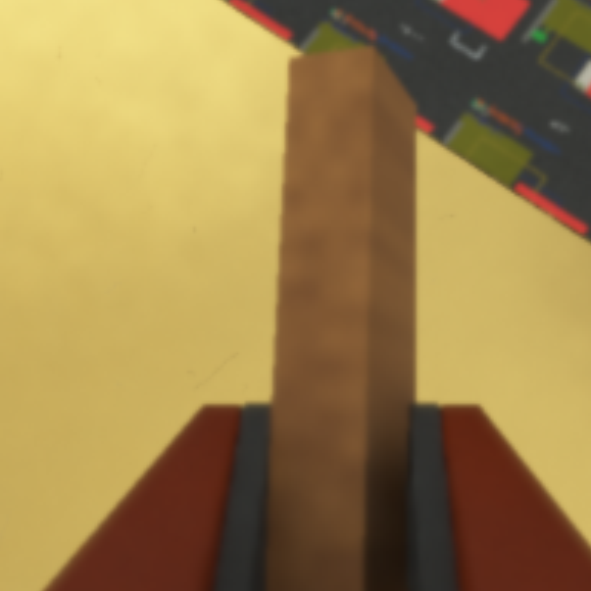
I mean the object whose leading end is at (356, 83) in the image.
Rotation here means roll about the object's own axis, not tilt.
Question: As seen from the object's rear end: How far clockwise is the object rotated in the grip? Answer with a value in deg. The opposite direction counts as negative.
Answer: -19

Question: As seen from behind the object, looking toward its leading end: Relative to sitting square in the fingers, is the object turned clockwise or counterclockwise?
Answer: Counterclockwise

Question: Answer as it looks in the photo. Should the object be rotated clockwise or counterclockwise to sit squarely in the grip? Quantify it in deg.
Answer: Clockwise, 19 degrees
